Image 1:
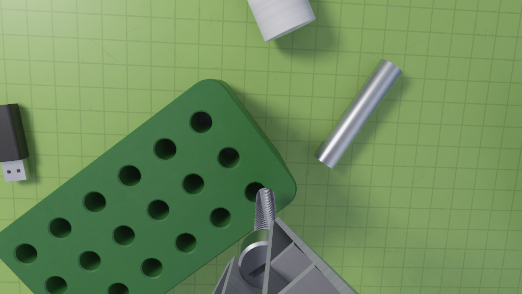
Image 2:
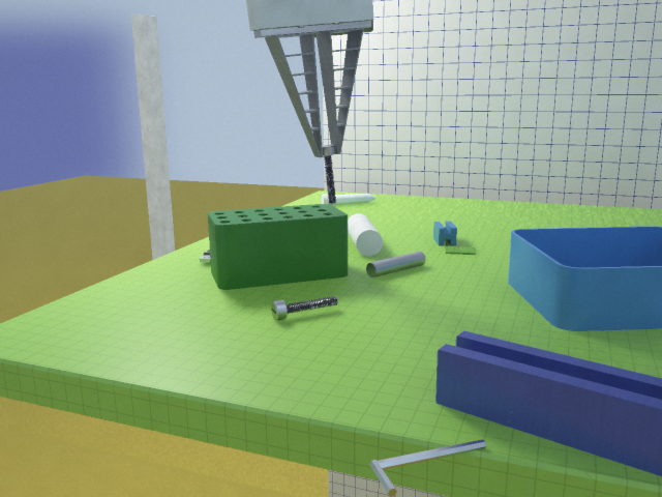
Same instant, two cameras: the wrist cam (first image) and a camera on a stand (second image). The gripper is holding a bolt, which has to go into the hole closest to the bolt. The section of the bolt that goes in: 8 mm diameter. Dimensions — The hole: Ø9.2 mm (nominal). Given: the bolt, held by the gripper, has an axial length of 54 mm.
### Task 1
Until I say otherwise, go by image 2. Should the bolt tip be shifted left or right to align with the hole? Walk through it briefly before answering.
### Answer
Tip at (332, 202), hole at (328, 214)
Gap along the axis ≈ 10.5 mm
Pushed straight in, it lands at (332, 213)
Its miss has a component of 4.3 px right
Scale that way ≈ 1.05 px/mm
Offset = 4.3 / 1.05 = 4.1 mm
Answer: left

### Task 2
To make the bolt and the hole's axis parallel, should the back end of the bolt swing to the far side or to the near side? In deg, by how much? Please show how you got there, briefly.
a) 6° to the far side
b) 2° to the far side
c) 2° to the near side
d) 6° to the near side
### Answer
If it were straight, the bolt would be seen about 79° from end-on
It's seen about 77° from end-on
Its back end leans 79 - 77 = 2° to the near side, so its tip points to the far side
Answer: b

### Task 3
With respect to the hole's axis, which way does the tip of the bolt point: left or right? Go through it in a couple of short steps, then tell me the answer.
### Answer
Tip at (332, 202)
50 mm back along its center line: (326, 150)
If it were straight, that would be at (331, 149)
The difference has a component of 5.0 px left
At about 1.08 px/mm, that's 5.0 / 1.08 = 4.6 mm
Its back end leans asin(4.6 / 50) = 5° that way, so its tip points right
Answer: right

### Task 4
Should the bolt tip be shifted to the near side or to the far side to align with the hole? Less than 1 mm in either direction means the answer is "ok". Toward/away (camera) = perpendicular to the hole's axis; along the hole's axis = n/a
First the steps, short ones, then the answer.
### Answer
Image 2: tip at (332, 202), hole at (328, 214)
Image 1: tip at (265, 196), hole at (255, 192)
Let g be the gap along the axis, d the offset away from image 2's camera, and s the offset to the right in image 2
s ≈ 4.1 mm
In image 2 it looks 10.4 mm out along the axis: 0.98 g + 0.2 d = 10.4
In image 1 it looks 2.0 mm out along the axis: 0.29 g - 0.94 d - 0.18 s = 2.0
Solving: g = 10.5 mm, d = 0.3 mm
Answer: ok

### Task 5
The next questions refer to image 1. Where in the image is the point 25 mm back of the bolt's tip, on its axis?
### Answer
(265, 222)

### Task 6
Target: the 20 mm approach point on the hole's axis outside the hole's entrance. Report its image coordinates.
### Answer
(257, 207)

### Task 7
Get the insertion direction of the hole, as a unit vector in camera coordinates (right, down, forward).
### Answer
[-0.06, -0.17, 0.98]

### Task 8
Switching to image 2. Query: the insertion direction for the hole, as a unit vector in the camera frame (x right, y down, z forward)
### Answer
[0.01, 0.97, 0.26]

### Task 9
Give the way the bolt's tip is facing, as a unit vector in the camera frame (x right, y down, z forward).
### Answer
[0.10, 0.95, 0.30]

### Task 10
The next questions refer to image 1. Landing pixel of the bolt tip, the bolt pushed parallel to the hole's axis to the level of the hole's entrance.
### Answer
(264, 189)

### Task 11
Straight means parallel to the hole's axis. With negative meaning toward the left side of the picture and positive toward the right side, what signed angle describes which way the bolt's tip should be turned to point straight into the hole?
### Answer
-5°

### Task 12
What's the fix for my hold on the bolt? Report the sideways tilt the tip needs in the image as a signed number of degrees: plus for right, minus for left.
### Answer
-5°
